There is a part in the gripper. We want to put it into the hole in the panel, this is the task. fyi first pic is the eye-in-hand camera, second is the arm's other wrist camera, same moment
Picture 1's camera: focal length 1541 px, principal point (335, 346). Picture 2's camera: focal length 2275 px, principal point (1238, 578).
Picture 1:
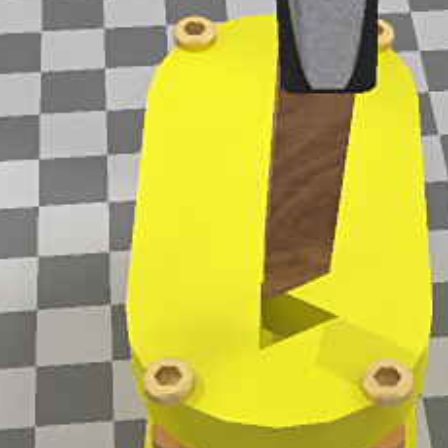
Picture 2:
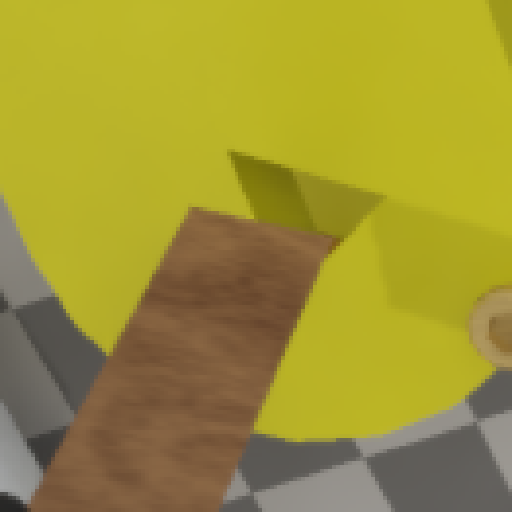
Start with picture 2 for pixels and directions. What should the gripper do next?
Swing the part's rear end 5 degrees left and 10 degrees up in the image, pivoting on its tip. Then guide it straight in.
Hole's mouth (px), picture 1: (286, 315)
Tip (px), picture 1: (285, 272)
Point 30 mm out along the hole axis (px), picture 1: (285, 109)
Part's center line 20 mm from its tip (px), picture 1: (296, 161)
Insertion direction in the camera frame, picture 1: [-0.02, 0.64, 0.76]
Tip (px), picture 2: (260, 253)
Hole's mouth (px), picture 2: (300, 215)
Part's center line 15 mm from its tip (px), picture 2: (200, 379)
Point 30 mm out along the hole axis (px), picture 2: (104, 385)
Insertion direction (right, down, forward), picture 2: [-0.03, -0.44, 0.90]
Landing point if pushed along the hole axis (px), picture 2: (300, 218)
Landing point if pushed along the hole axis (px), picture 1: (285, 317)

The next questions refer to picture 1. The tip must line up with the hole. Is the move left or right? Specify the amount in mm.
0.1 mm right

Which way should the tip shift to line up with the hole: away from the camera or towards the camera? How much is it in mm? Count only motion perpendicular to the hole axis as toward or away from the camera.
0.2 mm away
